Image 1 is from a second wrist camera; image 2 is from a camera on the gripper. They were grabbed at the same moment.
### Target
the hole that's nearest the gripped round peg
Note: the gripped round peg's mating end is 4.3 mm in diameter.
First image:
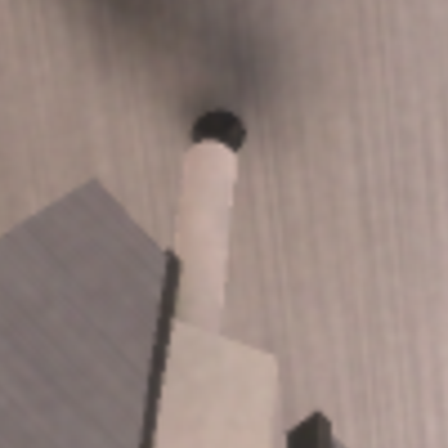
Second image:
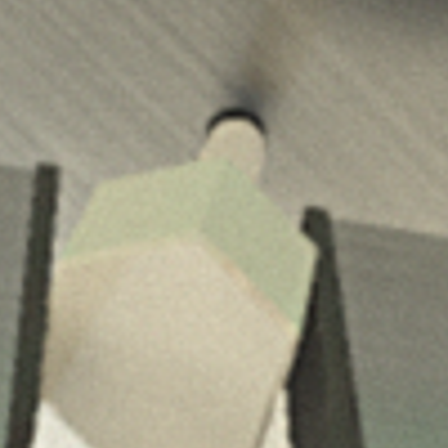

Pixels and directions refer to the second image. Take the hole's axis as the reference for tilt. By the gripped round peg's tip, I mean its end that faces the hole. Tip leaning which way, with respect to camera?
Away from the camera.

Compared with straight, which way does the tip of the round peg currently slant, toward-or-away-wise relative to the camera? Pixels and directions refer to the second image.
Away from the camera

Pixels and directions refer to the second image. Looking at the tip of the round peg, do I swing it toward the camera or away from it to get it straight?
Toward

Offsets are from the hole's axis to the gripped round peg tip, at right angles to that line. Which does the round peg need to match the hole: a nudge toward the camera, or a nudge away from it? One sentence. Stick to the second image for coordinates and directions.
It needs a nudge away from the camera.

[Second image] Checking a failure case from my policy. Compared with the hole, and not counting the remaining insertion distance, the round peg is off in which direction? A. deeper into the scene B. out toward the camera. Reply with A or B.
B
